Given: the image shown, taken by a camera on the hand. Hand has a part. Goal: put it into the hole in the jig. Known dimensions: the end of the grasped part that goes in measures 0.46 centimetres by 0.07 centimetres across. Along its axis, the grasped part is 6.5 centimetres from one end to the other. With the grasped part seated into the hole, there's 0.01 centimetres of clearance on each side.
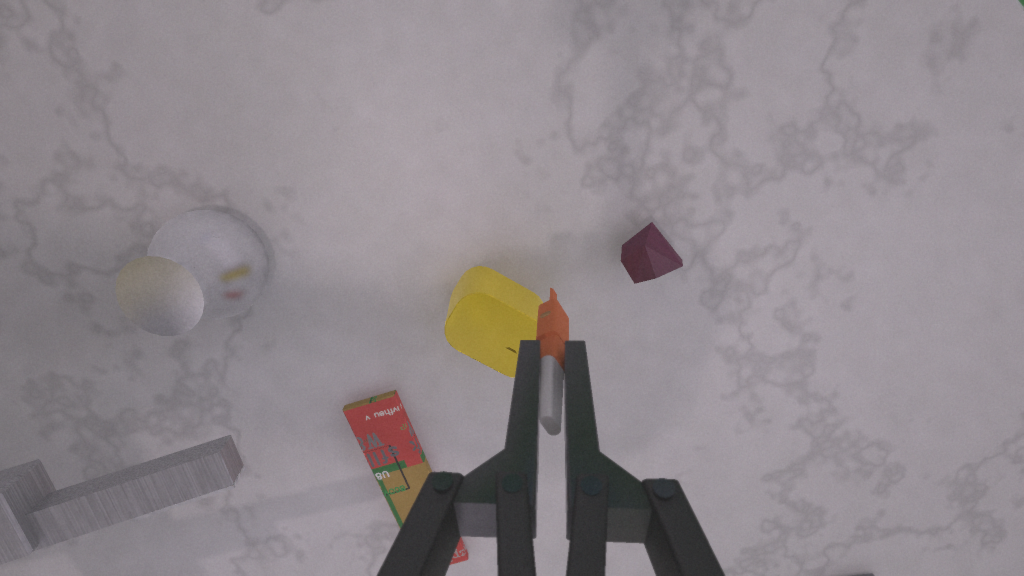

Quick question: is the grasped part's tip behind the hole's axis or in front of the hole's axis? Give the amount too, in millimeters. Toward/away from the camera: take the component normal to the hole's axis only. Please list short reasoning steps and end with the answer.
Tip at [554, 292], hole at [511, 349]
Gap along the axis ≈ 16.2 mm
Pushed straight in, it lands at [549, 277]
Its miss has a component of 65.8 px toward the viewer
Scale that way ≈ 2.46 px/mm
Offset = 65.8 / 2.46 = 26.7 mm
So: in front, 26.7 mm
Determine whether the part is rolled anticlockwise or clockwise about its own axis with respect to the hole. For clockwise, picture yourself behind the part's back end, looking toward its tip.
clockwise
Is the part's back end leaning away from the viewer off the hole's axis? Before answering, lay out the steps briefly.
If it were straight, the part would be seen about 21° from end-on
It's seen about 30° from end-on
Its back end leans 30 - 21 = 9° away from the viewer, so its tip points toward the viewer
So: yes
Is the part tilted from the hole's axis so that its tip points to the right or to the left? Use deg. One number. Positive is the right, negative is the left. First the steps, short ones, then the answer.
Tip at [554, 292]
50 mm back along its center line: [551, 386]
If it were straight, that would be at [573, 357]
The difference has a component of 25.6 px to the left
At about 3.83 px/mm, that's 25.6 / 3.83 = 6.7 mm
Its back end leans asin(6.7 / 50) = 8° that way, so its tip points to the right
So: 8
